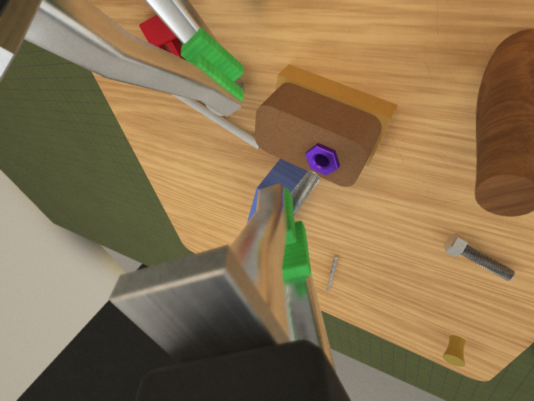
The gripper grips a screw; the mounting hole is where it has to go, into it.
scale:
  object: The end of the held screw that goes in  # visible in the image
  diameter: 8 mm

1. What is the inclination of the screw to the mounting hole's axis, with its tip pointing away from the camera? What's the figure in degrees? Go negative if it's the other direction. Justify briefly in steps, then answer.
Tip at [313, 176]
20 mm back along its center line: [294, 201]
If it were straight, that would be at [296, 201]
The difference has a component of 0.8 px away from the camera
At about 1.21 px/mm, that's 0.8 / 1.21 = 0.7 mm
Its rear end leans asin(0.7 / 20) = 2° that way, so its tip points towards the camera
=> -2
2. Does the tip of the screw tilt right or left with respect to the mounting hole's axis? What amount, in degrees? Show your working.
Tip at [313, 176]
20 mm back along its center line: [294, 201]
If it were straight, that would be at [296, 201]
The difference has a component of 1.5 px left
At about 2.02 px/mm, that's 1.5 / 2.02 = 0.7 mm
Its rear end leans asin(0.7 / 20) = 2° that way, so its tip points right
=> 2 degrees right
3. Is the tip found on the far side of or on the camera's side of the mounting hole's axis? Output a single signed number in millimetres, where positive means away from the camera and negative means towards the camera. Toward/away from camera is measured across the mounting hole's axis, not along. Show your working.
Tip at [313, 176], mounting hole at [320, 161]
Gap along the axis ≈ 8.3 mm
Pushed straight in, it lands at [319, 166]
Its miss has a component of 5.2 px away from the camera
Scale that way ≈ 1.32 px/mm
Offset = 5.2 / 1.32 = 3.9 mm
=> 3.9
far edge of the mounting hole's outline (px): [317, 166]
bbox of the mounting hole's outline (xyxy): [313, 155, 328, 168]
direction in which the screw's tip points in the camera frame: [0.54, -0.66, 0.53]
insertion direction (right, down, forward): [0.50, -0.66, 0.56]
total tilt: 3 degrees
